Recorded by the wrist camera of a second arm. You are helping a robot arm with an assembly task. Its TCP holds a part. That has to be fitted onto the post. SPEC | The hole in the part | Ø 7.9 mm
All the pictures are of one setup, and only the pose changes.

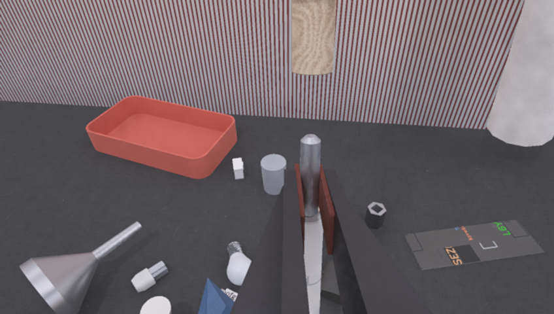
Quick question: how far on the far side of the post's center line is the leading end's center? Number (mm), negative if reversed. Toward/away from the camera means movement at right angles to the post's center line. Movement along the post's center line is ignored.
0

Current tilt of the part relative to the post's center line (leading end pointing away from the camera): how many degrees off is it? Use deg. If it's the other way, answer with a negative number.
0.0

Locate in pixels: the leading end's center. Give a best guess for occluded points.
(312,71)

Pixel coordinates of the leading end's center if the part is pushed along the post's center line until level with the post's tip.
(310,135)

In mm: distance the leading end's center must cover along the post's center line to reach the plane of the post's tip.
23 mm

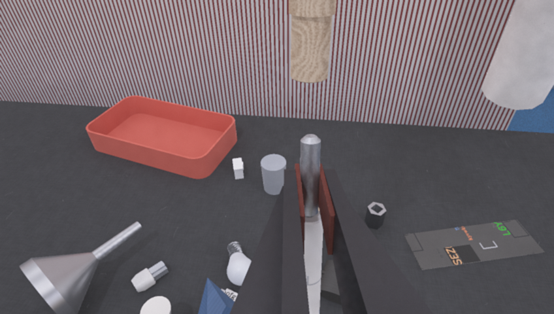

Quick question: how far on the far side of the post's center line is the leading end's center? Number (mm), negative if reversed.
11

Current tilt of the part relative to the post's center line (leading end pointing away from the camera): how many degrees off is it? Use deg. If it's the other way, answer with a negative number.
8.9

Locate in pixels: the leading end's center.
(309,76)

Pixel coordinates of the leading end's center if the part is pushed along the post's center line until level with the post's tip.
(308,126)

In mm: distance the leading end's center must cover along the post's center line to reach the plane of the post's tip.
19 mm

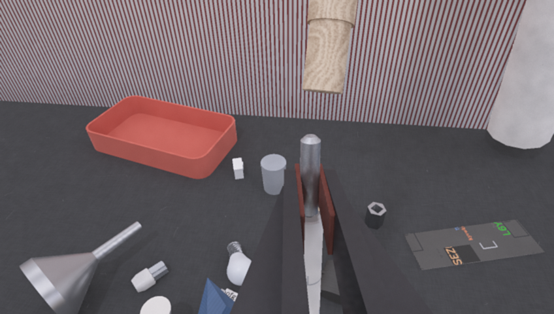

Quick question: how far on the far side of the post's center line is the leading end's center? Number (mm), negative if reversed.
0

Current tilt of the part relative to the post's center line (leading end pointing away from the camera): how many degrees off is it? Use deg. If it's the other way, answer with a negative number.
-16.2

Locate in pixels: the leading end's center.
(322,92)

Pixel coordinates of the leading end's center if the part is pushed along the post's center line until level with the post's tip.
(320,136)

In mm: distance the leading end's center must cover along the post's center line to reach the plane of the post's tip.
16 mm

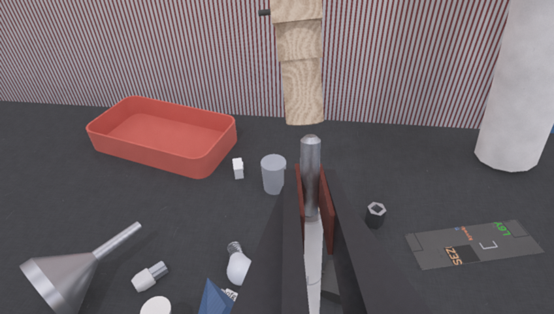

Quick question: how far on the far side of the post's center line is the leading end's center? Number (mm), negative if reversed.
3

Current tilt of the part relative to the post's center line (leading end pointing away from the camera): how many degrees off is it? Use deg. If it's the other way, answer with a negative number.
-9.4

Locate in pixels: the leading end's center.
(305,122)

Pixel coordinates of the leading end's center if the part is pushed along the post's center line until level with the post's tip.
(304,133)

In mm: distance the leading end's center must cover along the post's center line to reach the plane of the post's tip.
4 mm
